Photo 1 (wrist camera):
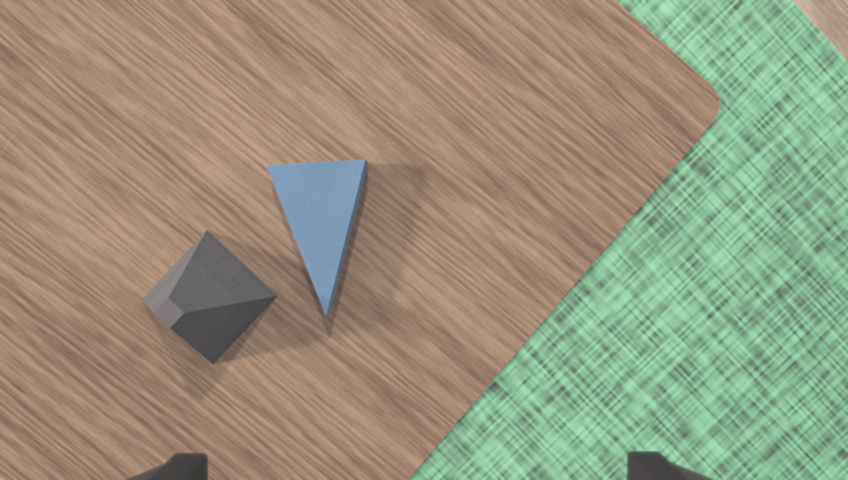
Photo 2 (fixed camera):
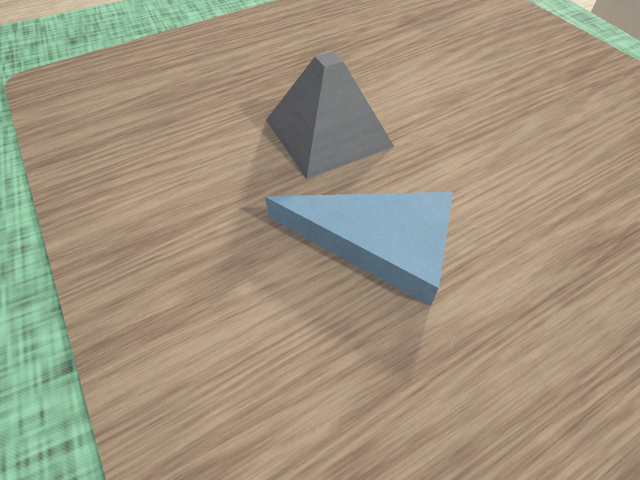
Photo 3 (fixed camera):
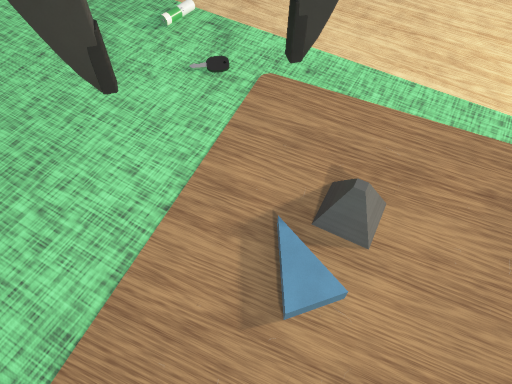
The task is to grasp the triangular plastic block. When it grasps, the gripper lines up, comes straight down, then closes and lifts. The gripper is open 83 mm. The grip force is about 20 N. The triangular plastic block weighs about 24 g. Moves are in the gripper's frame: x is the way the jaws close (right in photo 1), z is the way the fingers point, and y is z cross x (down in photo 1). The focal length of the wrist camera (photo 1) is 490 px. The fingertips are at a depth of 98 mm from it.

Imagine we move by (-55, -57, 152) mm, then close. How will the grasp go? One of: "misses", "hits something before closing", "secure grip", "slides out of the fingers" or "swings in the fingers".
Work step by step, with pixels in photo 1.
Open fingertips: (225, 206) and (391, 206)
Their height above the table: 10 mm
Way in: clear.
The fingers overlap it by 4 mm from their tips.
Width at the pads: 37 mm
Once gripped, the pads press on it about 20° from head-on.
Weight: about 24 g
Center of mass: (321, 214), 4 mm horizontally from the middle of where it's gripped
The pads can hold that.
Answer: secure grip

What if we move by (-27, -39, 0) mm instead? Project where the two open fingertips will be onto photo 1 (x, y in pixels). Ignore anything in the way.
(65, 278) and (492, 278)
